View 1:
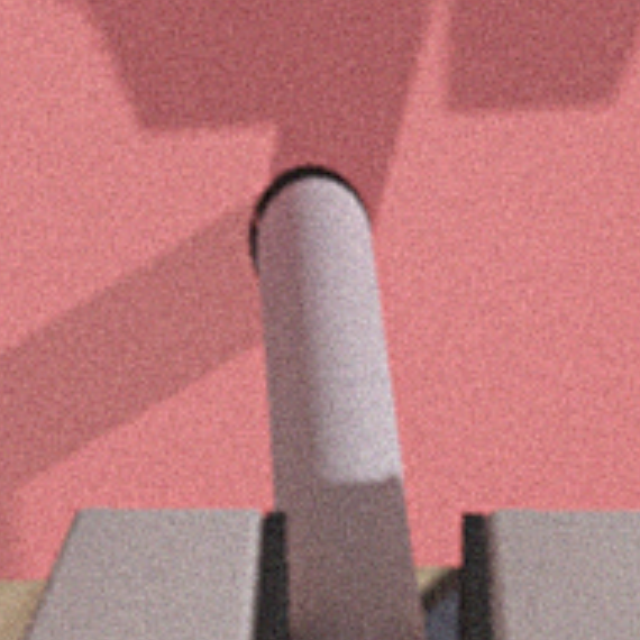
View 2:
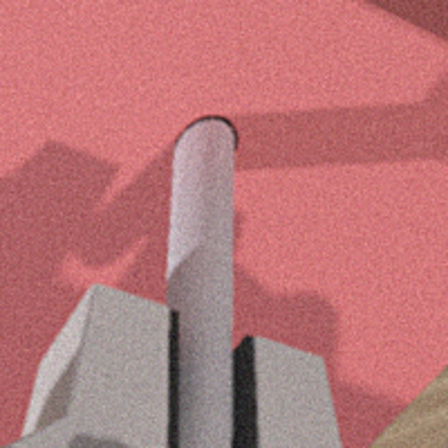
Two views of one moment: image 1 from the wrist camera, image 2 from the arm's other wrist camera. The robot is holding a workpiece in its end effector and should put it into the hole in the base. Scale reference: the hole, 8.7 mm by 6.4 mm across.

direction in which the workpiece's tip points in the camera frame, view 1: [-0.04, -0.67, 0.74]

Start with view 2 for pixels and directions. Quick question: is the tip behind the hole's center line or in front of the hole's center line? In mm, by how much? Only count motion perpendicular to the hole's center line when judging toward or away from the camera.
0.1 mm in front

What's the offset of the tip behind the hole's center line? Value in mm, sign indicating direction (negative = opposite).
-0.1
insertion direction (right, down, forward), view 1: [-0.02, -0.64, 0.77]

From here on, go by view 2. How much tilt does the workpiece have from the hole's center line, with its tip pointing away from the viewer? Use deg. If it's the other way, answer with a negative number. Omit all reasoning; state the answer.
+3
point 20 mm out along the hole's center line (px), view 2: (200, 274)
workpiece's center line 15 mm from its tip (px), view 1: (331, 419)
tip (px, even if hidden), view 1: (313, 241)
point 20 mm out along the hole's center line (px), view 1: (326, 468)
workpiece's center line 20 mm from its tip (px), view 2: (200, 268)
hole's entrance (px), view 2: (206, 146)
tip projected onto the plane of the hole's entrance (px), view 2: (204, 145)
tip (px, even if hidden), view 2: (204, 147)
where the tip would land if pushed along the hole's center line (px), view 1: (313, 238)

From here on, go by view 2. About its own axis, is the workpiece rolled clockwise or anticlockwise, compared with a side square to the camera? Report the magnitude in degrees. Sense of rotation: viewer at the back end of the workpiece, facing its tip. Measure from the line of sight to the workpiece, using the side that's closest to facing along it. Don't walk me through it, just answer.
26° clockwise

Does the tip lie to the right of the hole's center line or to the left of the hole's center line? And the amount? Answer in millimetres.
0.2 mm left
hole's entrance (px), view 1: (309, 238)

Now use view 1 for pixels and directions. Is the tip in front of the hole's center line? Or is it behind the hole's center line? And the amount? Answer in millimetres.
0.0 mm
